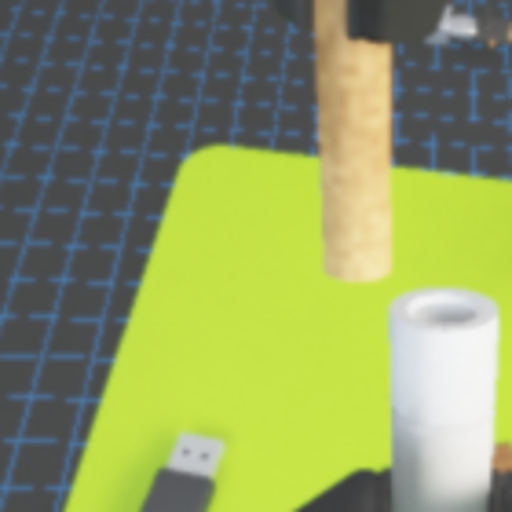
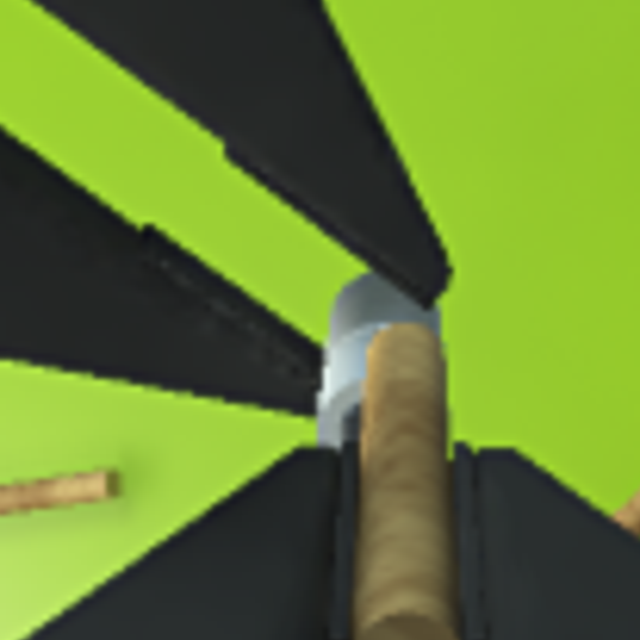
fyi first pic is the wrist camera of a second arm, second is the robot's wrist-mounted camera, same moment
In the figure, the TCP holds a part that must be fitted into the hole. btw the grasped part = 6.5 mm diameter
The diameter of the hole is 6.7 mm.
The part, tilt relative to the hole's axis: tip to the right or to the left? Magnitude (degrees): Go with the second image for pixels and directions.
0°
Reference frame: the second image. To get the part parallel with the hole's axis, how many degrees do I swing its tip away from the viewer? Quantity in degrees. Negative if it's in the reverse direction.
0
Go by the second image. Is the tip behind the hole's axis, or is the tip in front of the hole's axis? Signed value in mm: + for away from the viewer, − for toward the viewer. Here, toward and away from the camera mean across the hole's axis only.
-10
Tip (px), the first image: (357, 269)
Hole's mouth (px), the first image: (444, 309)
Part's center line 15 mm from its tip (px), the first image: (354, 116)
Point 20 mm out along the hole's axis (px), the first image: (448, 121)
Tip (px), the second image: (406, 359)
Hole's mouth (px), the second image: (382, 435)
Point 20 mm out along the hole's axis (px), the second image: (379, 545)
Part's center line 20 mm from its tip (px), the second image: (406, 464)
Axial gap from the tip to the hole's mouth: 6 mm
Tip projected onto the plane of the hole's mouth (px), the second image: (406, 331)
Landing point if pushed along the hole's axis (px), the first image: (358, 326)
